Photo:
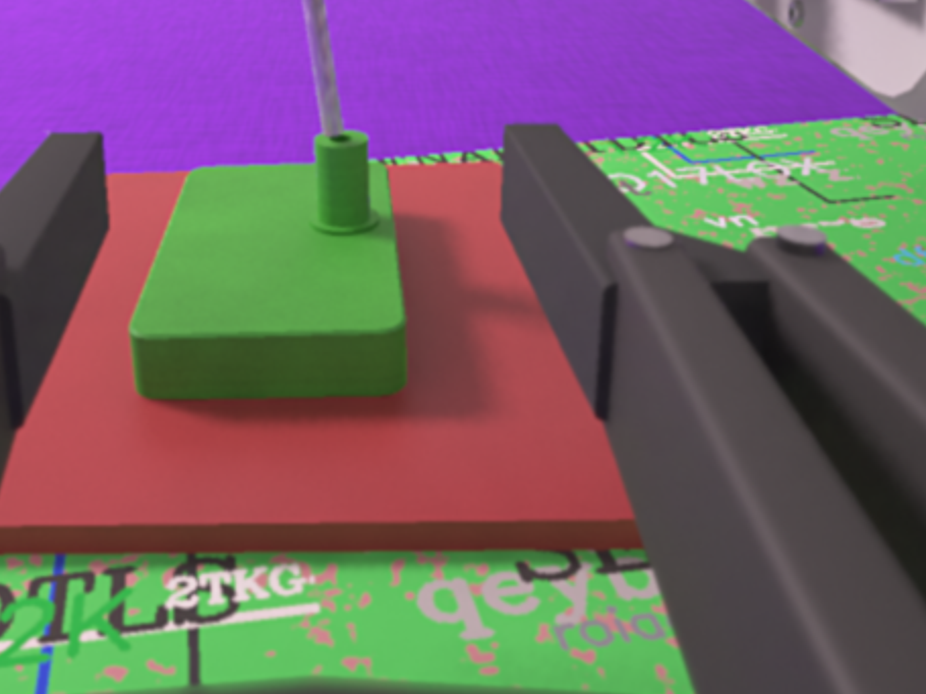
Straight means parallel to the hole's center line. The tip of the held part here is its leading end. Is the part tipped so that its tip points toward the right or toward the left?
Its tip points toward the right.
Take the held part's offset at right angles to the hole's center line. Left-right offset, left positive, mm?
1.6 mm
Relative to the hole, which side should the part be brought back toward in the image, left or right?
Right
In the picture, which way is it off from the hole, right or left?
left
